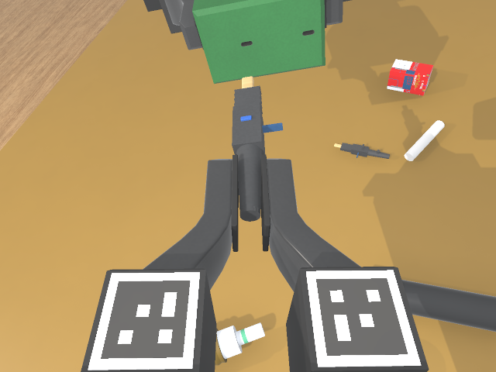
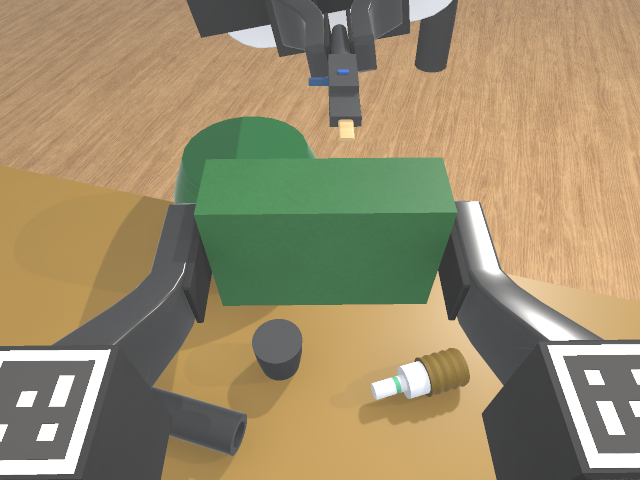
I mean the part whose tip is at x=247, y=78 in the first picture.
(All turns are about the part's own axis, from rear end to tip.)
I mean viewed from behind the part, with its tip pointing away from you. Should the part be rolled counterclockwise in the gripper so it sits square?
no
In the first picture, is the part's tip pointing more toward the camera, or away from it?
away
